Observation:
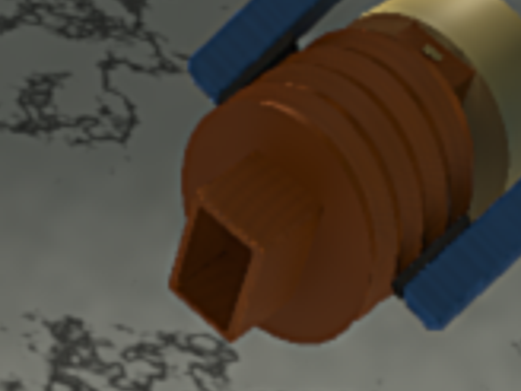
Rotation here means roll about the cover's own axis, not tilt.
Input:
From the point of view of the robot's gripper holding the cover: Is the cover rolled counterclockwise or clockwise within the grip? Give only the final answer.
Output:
clockwise
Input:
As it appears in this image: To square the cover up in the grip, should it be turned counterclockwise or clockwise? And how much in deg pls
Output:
clockwise, 9.3 deg
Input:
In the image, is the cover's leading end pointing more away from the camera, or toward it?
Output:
toward
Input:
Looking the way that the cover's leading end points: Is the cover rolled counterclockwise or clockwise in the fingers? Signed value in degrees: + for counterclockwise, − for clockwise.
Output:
-9.3
